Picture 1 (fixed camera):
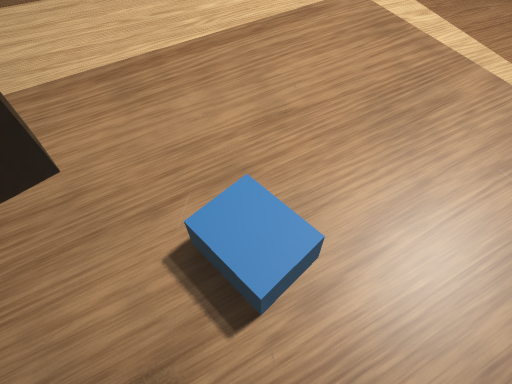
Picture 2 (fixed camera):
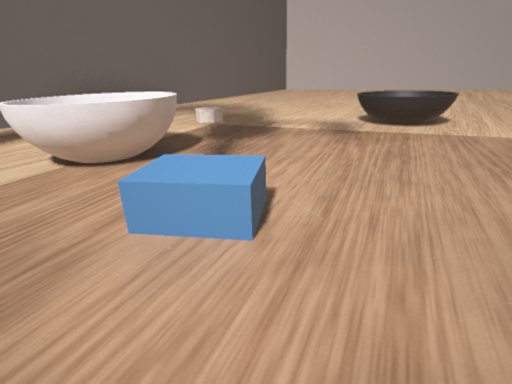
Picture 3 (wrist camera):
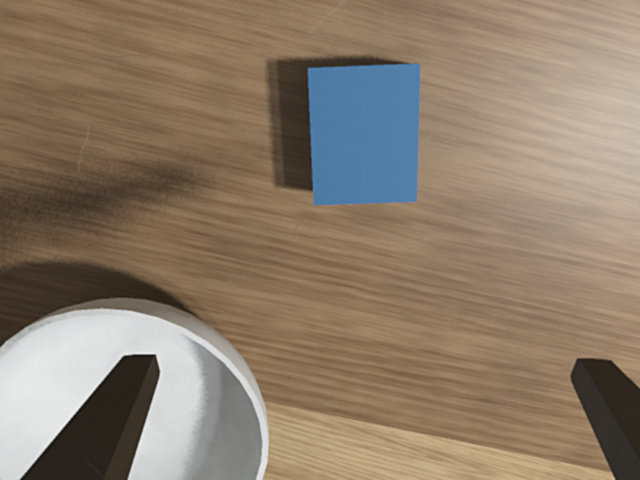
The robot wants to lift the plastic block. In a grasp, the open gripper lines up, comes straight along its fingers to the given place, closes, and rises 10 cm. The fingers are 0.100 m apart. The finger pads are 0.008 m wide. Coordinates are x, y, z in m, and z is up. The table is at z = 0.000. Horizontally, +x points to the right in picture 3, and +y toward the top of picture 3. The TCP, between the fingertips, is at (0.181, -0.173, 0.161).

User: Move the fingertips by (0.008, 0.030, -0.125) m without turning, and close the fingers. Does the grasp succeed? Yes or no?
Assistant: No
